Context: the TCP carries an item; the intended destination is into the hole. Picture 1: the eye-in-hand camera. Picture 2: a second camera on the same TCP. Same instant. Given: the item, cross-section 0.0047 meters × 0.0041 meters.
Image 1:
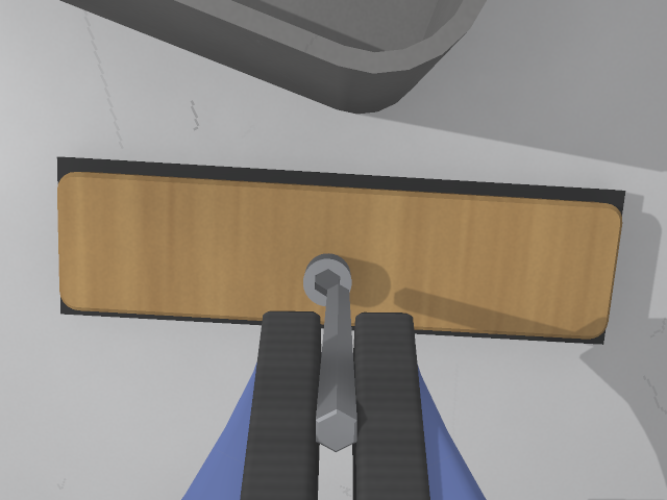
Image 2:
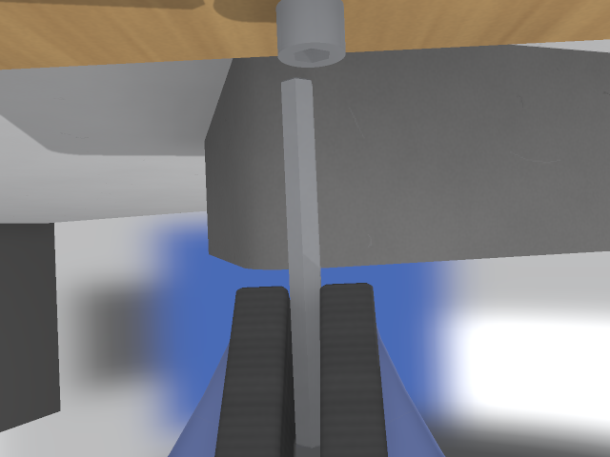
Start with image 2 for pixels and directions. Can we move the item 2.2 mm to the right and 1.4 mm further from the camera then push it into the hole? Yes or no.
No. Swing the item's tail end 2° further from the camera, pivoting on its leading end. Roll it 3° clockwise, as seen from its tail end. Then make that move, and guide it straight in.
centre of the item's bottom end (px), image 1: (338, 295)
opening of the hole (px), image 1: (327, 282)
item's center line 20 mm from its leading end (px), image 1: (337, 332)
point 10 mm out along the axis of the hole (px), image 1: (326, 295)
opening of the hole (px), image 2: (311, 55)
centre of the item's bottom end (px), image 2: (296, 82)
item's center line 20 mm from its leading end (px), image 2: (303, 228)
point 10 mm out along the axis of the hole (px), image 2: (314, 127)
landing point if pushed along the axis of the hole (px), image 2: (295, 52)
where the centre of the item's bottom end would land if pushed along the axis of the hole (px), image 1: (338, 290)
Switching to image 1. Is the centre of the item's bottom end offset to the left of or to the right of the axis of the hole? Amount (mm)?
2.1 mm right
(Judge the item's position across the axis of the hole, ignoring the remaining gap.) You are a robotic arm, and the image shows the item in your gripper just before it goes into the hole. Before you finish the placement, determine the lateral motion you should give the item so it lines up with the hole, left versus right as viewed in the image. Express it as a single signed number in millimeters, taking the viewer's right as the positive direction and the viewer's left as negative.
-2.1 mm
